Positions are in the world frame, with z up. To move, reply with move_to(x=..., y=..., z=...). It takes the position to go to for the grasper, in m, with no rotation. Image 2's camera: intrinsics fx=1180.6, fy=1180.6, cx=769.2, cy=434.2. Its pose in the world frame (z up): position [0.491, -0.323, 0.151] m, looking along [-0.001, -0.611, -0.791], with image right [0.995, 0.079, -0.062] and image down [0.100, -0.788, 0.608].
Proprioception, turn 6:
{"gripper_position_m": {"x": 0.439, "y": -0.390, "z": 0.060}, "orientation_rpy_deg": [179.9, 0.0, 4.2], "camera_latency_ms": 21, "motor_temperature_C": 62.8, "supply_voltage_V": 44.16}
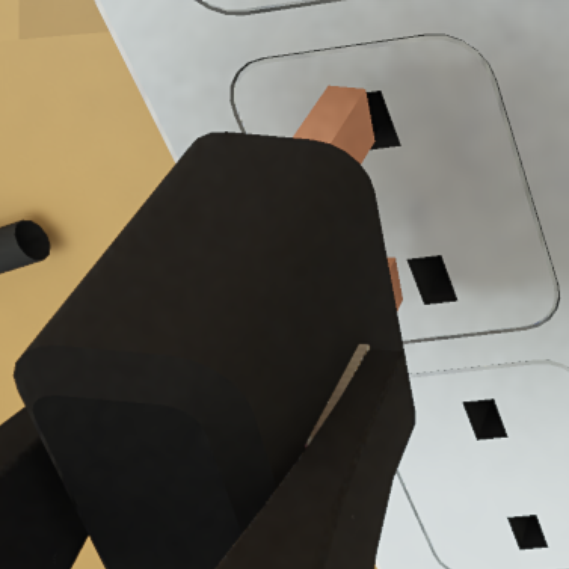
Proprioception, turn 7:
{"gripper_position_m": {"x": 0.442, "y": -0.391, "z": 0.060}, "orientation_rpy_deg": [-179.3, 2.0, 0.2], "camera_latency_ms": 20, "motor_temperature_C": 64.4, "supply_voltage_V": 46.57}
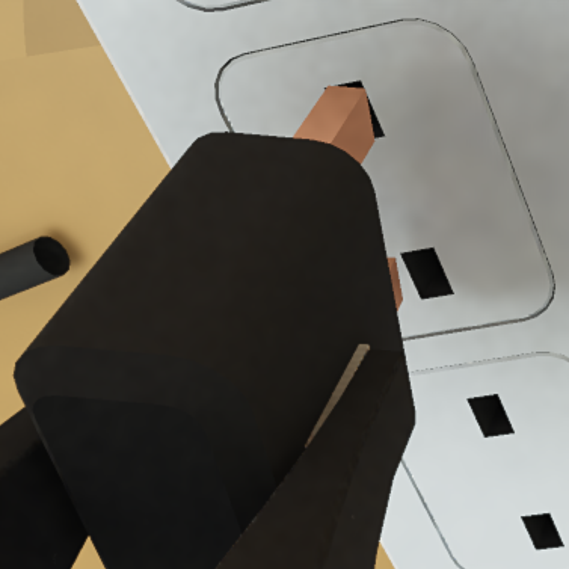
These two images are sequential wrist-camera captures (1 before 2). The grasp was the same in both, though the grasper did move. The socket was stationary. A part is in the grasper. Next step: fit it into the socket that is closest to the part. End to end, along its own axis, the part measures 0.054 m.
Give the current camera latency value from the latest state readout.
20 ms
